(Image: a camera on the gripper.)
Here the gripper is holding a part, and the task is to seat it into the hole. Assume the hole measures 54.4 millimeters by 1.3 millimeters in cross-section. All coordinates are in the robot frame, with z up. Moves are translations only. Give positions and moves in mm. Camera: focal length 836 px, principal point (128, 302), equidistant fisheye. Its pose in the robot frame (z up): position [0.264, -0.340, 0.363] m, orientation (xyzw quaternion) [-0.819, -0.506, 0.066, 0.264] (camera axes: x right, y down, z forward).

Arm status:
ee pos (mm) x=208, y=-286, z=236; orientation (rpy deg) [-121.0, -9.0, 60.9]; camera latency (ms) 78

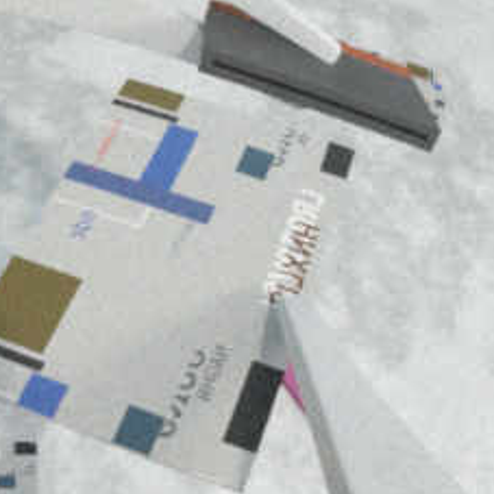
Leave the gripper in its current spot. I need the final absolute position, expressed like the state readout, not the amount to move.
x=208, y=-286, z=236

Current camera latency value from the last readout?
78 ms

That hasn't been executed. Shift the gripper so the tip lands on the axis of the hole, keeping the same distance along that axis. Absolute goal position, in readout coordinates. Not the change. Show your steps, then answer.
Now at x=208, y=-286, z=236
Move by x=10, y=16, z=5
x: 208 + 10 = 218
y: -286 + 16 = -270
z: 236 + 5 = 241
So: x=218, y=-270, z=241
